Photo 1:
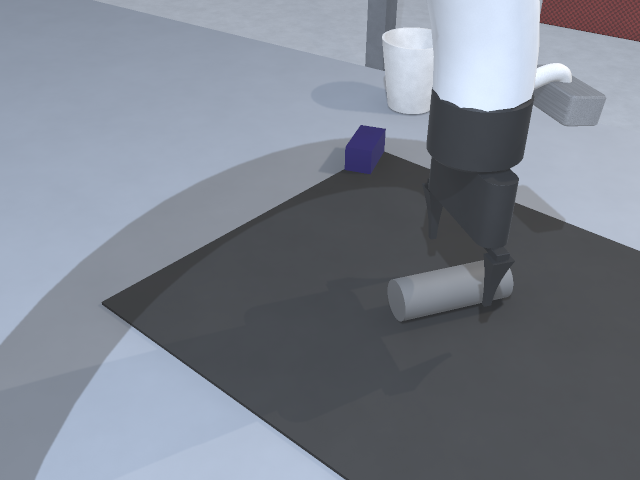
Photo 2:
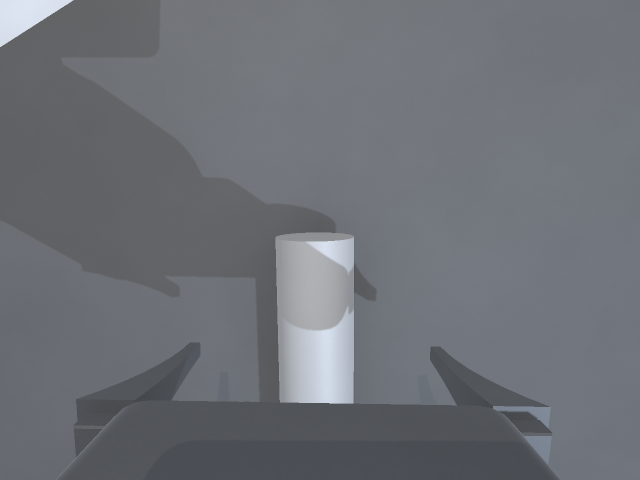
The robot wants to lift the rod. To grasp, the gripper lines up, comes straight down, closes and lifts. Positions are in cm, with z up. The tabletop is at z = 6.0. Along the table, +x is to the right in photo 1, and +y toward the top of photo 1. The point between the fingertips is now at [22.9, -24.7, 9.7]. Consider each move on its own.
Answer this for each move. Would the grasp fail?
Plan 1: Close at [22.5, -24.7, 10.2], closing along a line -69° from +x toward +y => Yes
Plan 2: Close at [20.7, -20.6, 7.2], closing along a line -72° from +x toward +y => Yes
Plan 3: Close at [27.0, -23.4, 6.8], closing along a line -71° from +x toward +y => No
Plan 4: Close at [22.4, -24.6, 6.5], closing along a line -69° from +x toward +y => No
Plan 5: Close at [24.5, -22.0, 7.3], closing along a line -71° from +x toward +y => No
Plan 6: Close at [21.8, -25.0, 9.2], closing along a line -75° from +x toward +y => Yes
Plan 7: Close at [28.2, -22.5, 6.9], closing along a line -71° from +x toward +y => Yes
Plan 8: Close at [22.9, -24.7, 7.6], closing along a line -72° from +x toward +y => No
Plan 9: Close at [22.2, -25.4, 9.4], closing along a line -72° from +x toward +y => Yes
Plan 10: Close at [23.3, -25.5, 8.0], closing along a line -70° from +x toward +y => No
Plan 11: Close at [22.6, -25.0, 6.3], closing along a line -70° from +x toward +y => No
